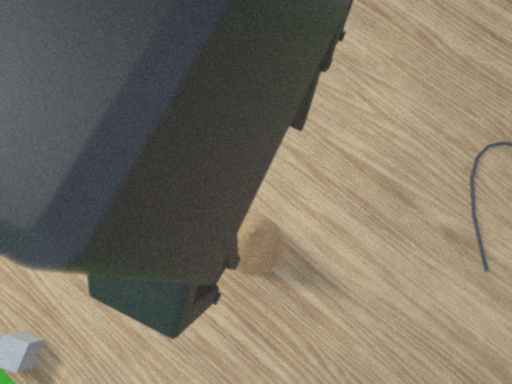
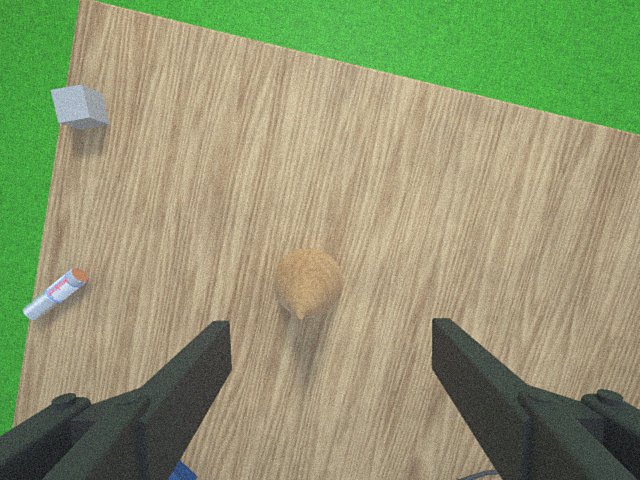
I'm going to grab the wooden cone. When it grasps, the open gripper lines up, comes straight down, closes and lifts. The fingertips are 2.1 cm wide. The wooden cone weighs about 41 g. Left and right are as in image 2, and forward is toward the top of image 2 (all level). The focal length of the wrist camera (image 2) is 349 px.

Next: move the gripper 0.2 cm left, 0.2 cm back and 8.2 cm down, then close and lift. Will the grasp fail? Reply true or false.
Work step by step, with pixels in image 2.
Open fingertips: (263, 297) and (390, 295)
Their height above the table: 5.0 cm
Way in: clear.
The fingers overlap it by 2.9 cm from their tips.
Width at the pads: 2.2 cm
Once gripped, the pads press on it about 20° from head-on.
Weight: about 41 g
Center of mass: (306, 289), 0.1 cm horizontally from the middle of where it's gripped
The pads can hold that.
Answer: false

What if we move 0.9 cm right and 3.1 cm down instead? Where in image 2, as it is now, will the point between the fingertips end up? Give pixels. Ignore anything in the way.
(349, 319)

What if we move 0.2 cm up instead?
(330, 346)

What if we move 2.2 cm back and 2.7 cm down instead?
(330, 366)
